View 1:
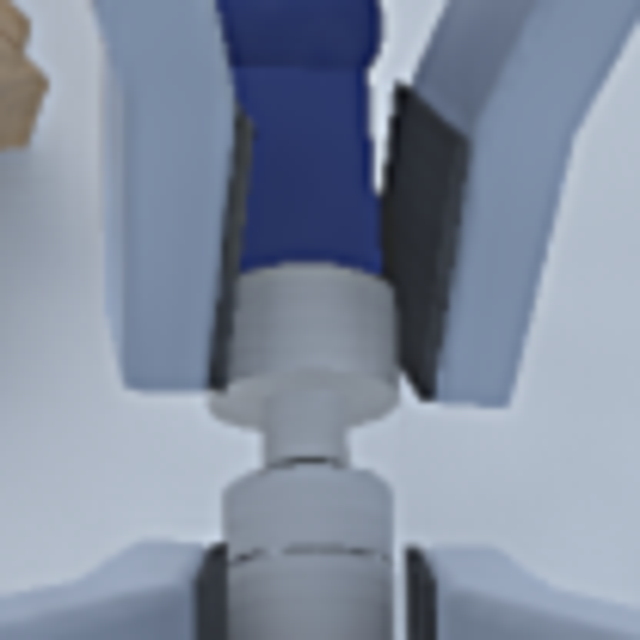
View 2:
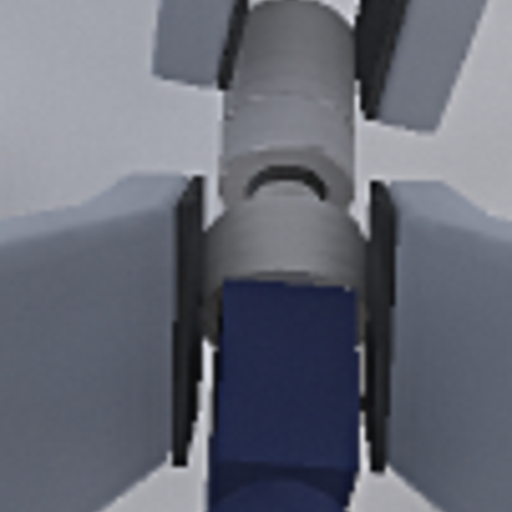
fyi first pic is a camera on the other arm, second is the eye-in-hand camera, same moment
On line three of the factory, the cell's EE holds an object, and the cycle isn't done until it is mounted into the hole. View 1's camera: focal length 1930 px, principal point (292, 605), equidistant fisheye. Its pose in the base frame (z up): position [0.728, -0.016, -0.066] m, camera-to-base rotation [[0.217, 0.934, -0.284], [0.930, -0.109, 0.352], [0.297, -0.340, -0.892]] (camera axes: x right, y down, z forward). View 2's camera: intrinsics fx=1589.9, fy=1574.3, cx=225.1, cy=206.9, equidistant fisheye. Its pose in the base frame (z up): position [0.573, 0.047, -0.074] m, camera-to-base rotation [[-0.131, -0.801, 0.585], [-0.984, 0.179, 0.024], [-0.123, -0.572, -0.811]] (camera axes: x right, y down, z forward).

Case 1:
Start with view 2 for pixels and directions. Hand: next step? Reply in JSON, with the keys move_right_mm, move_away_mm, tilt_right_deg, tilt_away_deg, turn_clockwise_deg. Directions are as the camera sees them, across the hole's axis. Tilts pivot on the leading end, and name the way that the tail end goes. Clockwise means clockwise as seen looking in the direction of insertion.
{"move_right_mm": 0.0, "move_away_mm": 0.0, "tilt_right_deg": 0, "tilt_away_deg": 0, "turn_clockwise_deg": 0}
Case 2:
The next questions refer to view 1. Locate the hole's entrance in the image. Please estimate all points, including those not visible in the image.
(306, 488)
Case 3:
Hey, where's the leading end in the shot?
(306, 470)
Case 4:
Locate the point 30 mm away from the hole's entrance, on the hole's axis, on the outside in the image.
(297, 178)
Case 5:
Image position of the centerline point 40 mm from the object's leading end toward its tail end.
(291, 69)
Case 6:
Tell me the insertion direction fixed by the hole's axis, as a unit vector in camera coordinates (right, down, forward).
[0.03, 0.97, -0.24]
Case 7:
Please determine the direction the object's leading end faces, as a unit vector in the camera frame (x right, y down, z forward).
[0.03, 0.97, -0.24]
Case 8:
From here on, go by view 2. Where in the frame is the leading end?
(286, 203)
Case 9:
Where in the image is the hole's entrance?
(286, 192)
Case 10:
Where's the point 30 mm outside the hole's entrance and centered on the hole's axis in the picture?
(278, 428)
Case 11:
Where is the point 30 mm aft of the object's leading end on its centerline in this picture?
(280, 443)
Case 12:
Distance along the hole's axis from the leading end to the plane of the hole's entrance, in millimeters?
1.7 mm
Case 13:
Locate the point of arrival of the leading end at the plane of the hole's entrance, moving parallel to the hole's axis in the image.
(286, 192)
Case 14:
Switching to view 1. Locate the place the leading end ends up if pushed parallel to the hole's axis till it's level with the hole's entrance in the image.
(306, 488)
